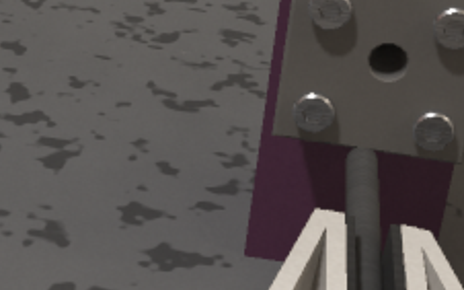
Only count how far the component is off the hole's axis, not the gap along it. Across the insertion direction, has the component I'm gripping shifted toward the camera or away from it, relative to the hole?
It has shifted away from the camera.
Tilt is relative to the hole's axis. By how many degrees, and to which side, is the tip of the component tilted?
1.7° to the left
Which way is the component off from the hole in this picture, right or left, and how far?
Left, 3 mm
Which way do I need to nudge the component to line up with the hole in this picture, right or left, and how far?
Right, 3 mm
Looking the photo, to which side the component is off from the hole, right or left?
Left
